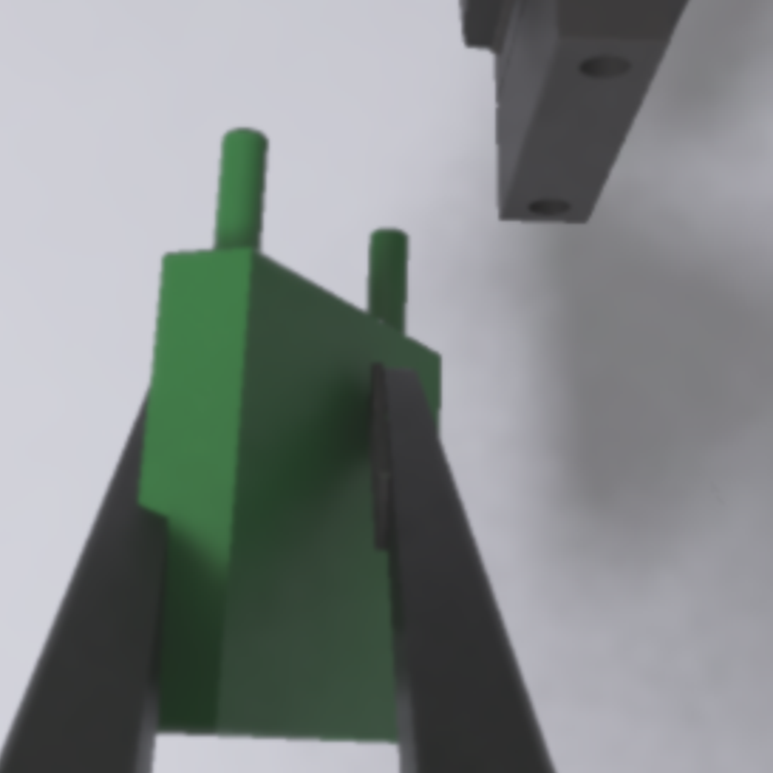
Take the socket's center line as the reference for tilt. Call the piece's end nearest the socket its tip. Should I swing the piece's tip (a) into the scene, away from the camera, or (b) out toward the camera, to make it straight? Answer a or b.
a
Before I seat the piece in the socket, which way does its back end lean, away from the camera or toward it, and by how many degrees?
Away from the camera, by 4 degrees.
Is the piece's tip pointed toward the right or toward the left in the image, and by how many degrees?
Toward the right, 2°
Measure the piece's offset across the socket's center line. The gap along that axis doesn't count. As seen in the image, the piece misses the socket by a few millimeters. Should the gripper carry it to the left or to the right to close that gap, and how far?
To the right, 29.1 mm
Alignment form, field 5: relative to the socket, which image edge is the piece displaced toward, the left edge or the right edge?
Left edge
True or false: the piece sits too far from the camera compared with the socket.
True
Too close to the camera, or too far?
Too far.
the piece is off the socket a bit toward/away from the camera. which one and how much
away, 9.3 mm
